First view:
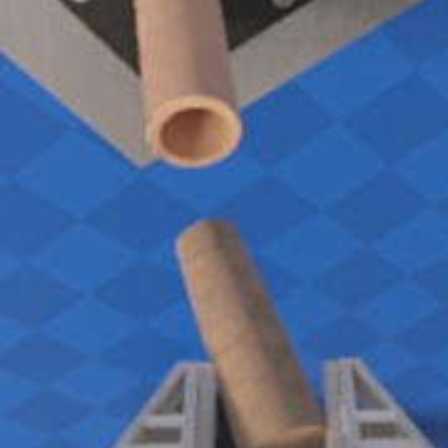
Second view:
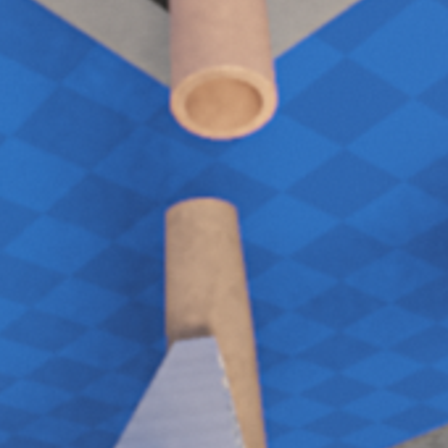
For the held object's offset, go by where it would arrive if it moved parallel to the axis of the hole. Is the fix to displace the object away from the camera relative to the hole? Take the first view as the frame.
No
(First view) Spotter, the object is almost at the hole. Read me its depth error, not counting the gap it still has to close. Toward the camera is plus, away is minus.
-4.5 mm
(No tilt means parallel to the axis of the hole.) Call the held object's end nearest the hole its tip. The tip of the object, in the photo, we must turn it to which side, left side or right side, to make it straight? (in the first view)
right
